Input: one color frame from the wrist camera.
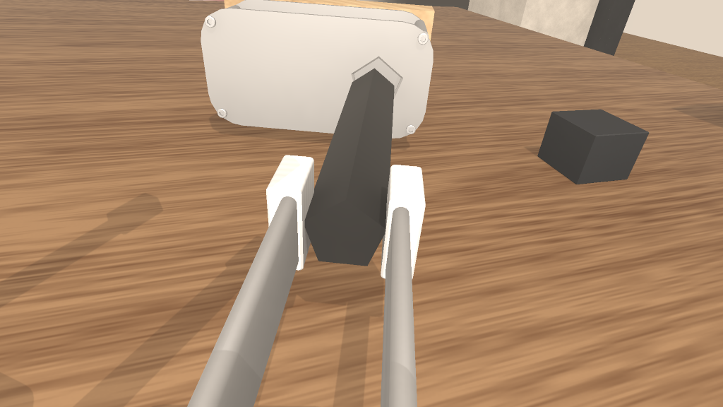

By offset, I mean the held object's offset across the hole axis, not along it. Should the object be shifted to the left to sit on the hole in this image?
No
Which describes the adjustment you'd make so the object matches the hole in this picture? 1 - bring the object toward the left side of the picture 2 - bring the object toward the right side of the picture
2
